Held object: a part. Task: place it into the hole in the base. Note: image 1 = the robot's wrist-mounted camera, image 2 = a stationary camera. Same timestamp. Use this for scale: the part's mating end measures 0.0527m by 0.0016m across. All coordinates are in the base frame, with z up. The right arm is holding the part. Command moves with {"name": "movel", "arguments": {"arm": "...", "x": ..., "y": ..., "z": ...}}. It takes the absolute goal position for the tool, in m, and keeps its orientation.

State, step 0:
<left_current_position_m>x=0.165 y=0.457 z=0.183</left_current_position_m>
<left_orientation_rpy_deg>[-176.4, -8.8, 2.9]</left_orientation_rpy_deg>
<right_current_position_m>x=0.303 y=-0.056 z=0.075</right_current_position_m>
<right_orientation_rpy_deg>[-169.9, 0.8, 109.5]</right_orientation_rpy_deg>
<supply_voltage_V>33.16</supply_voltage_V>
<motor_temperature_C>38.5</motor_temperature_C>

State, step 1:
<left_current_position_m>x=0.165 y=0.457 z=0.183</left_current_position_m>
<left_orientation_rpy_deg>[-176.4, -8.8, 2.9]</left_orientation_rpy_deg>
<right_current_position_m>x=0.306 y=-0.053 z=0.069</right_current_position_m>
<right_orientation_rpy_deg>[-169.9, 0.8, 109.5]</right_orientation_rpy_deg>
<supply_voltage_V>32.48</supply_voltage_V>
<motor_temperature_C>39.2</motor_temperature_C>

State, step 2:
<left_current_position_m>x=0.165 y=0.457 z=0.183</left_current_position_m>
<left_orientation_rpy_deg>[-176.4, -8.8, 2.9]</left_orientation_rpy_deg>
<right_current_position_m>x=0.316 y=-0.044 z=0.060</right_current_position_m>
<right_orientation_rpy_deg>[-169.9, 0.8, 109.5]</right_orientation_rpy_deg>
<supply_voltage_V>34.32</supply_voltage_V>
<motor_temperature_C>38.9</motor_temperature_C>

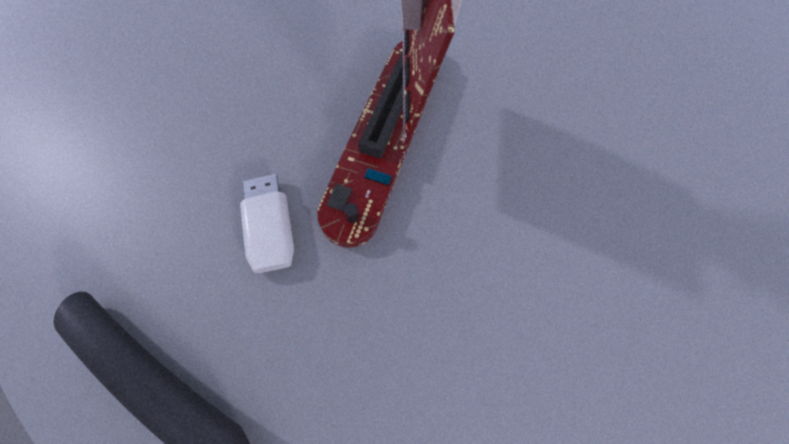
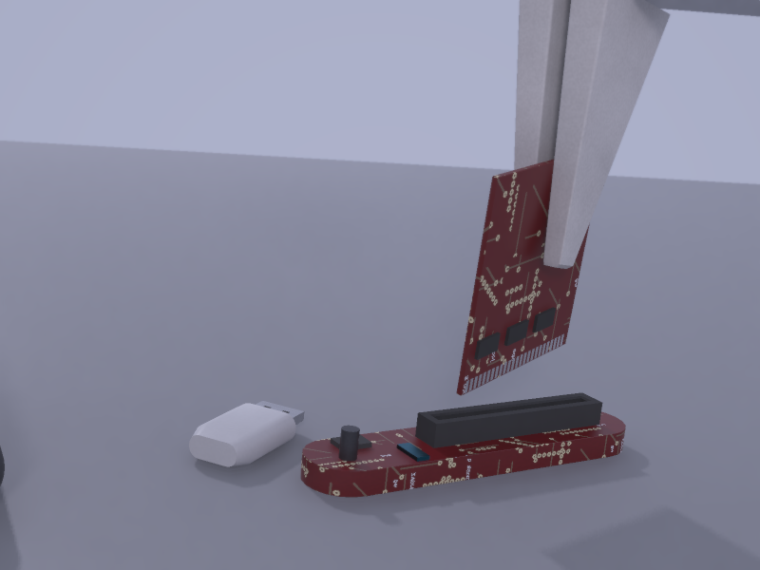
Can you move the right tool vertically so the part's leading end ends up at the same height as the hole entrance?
{"name": "movel", "arguments": {"arm": "right", "x": 0.316, "y": -0.044, "z": 0.046}}
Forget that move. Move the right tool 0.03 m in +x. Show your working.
Now at x=0.316 y=-0.044 z=0.060
Move by x=0.030 y=0.000 z=0.000
x: 0.316 + 0.030 = 0.346
y: -0.044 + 0.000 = -0.044
z: 0.060 + 0.000 = 0.060
=> {"name": "movel", "arguments": {"arm": "right", "x": 0.346, "y": -0.044, "z": 0.060}}
